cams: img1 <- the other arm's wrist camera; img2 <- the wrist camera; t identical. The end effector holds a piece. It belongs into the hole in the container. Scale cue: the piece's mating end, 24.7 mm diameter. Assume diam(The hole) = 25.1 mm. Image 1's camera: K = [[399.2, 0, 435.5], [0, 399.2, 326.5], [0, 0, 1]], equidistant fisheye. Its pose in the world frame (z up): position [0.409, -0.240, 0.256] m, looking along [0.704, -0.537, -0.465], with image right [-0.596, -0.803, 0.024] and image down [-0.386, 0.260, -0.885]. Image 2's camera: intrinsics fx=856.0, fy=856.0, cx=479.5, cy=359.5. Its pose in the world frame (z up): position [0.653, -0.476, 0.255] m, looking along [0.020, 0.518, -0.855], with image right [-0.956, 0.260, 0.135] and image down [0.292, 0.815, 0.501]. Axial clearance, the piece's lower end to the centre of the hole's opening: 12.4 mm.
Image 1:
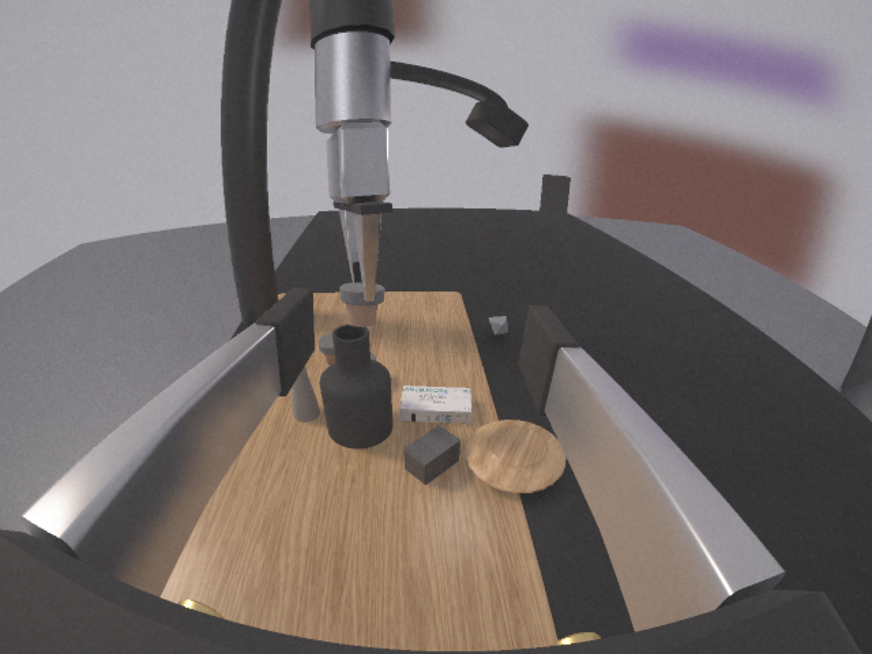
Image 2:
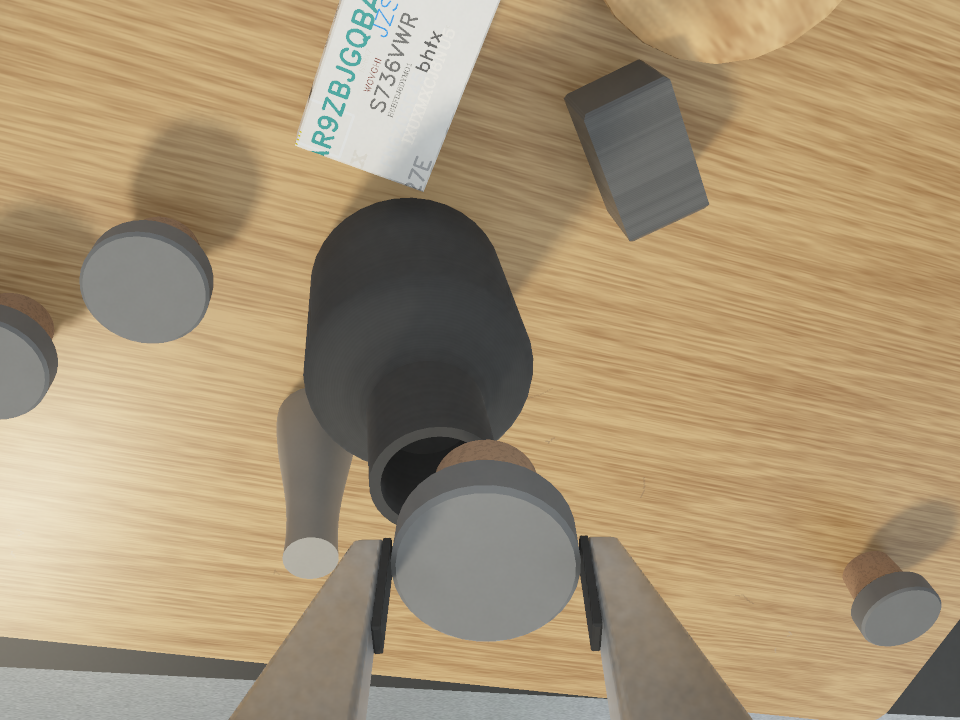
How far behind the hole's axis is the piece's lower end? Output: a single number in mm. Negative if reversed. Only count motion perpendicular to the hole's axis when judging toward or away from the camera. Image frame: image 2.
-6.3
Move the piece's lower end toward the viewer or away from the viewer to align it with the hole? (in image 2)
away
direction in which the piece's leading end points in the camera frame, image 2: [0.01, -0.40, 0.92]
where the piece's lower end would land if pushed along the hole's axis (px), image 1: [362, 336]
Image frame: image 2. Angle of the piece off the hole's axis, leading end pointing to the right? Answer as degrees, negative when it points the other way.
7
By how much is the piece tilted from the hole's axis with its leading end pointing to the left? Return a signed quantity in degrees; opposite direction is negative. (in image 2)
-7
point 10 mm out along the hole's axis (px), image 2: [440, 510]
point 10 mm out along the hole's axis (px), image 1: [349, 321]
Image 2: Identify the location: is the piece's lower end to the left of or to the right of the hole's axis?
right
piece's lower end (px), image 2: [486, 485]
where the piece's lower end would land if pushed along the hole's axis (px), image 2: [478, 451]
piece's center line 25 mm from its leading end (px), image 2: [485, 557]
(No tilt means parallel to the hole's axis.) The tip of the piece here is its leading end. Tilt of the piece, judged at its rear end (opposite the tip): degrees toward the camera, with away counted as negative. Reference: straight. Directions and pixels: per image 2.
8°
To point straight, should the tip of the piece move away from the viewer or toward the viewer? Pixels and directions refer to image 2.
toward
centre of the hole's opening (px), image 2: [436, 481]
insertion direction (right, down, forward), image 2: [-0.14, -0.50, 0.86]
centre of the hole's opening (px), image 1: [350, 332]
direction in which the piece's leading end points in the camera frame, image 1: [-0.09, 0.95, 0.30]
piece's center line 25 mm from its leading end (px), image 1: [362, 291]
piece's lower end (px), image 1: [361, 322]
